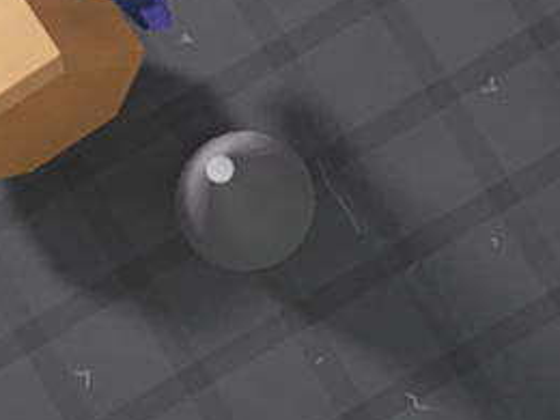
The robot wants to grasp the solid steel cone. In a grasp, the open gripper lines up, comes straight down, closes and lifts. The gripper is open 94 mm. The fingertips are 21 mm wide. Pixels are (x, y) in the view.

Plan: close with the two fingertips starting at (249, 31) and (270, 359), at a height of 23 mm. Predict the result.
It's held firmly, and lifts cleanly.
